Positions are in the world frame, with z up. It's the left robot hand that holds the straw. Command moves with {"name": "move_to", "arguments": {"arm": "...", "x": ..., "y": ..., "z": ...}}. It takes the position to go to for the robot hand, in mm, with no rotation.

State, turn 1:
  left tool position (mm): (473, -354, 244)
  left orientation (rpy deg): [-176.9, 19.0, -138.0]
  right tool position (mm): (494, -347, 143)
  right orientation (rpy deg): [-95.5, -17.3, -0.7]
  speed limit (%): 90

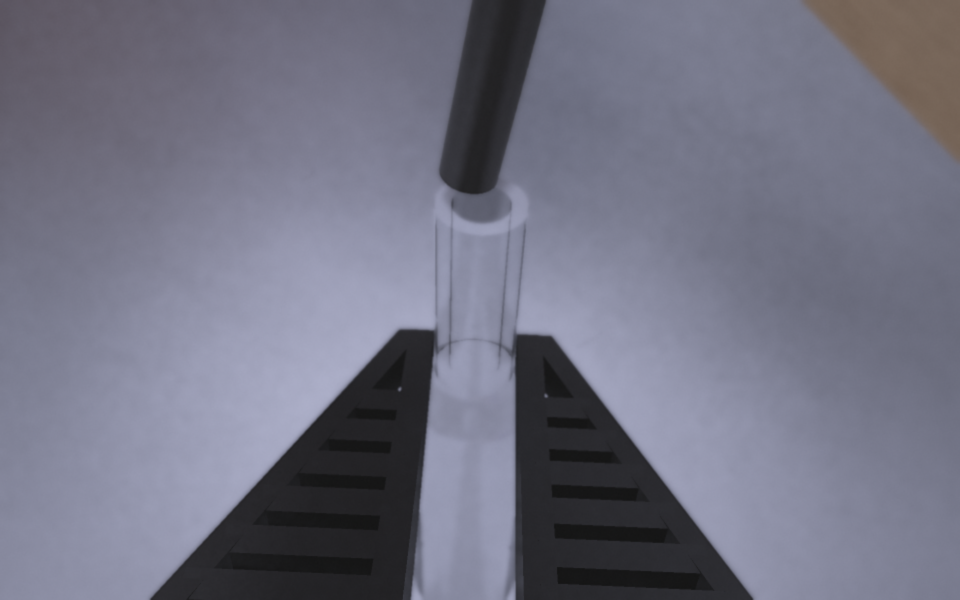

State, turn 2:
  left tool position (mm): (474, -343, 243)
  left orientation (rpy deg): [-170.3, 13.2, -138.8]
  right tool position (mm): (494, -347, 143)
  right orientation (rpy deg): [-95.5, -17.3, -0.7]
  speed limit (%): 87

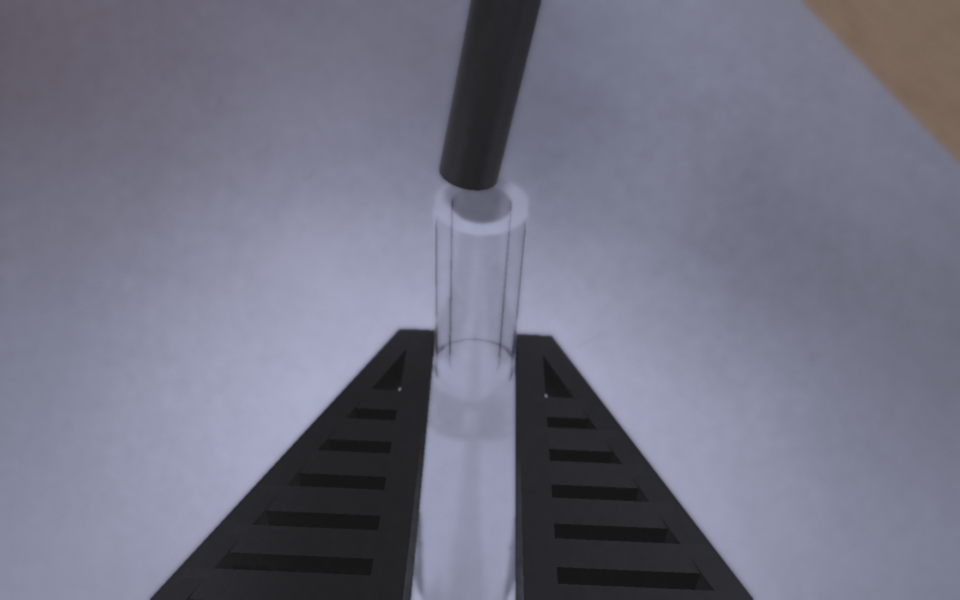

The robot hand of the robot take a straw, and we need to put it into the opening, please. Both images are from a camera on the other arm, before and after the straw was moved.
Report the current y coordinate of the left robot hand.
-343 mm
